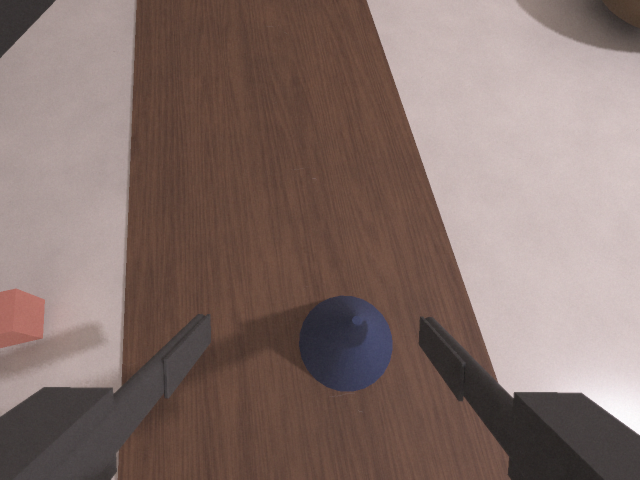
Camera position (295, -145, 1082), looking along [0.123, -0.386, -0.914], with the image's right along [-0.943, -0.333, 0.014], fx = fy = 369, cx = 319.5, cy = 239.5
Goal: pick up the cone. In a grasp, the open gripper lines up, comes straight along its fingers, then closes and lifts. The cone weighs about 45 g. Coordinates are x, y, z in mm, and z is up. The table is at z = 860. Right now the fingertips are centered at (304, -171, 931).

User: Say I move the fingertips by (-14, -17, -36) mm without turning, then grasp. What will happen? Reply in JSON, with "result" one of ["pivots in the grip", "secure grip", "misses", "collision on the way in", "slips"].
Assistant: {"result": "secure grip"}
